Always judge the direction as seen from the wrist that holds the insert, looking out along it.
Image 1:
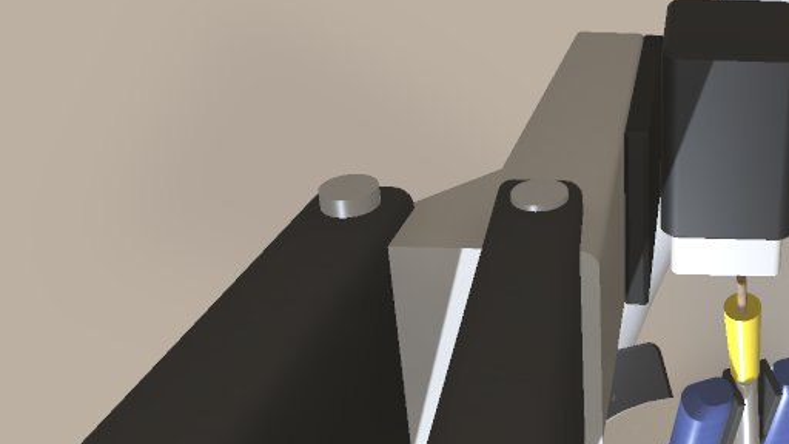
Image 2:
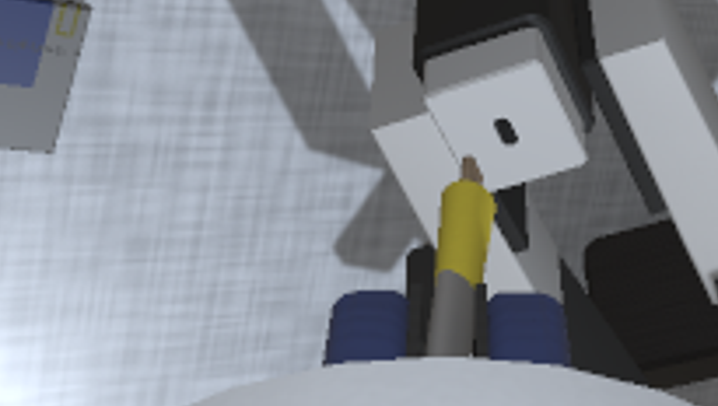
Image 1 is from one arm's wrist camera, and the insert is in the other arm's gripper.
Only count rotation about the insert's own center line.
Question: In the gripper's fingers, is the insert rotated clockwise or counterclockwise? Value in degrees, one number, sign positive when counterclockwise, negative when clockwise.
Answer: 22

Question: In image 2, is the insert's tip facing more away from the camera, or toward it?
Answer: Away
